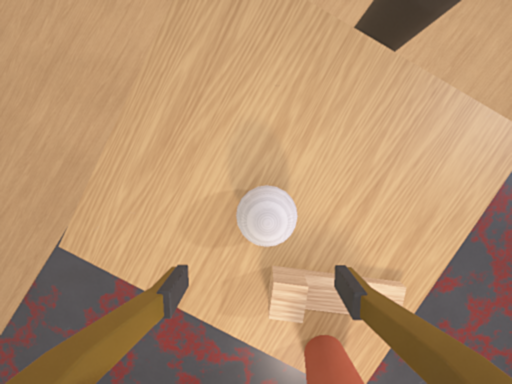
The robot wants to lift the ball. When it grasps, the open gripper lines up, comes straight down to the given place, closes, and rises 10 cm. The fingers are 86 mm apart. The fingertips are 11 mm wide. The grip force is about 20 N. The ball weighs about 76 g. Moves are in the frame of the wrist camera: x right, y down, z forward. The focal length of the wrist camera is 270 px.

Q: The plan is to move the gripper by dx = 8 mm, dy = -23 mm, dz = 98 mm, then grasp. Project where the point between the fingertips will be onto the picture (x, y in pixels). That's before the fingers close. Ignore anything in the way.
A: (267, 219)

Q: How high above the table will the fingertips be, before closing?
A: 53 mm

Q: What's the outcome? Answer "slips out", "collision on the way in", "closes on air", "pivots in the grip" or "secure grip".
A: slips out

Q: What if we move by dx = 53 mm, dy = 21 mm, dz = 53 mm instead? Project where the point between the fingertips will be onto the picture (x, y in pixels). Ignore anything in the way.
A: (326, 281)

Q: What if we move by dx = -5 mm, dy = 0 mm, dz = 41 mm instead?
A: (253, 258)

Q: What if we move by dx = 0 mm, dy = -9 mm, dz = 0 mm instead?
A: (261, 259)

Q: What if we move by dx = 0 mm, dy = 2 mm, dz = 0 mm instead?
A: (261, 278)

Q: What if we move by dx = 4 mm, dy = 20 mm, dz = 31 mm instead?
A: (265, 291)

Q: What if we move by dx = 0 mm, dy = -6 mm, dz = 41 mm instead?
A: (260, 250)

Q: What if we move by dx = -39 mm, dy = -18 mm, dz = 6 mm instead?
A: (197, 243)

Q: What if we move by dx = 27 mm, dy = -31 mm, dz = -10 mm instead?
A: (309, 225)
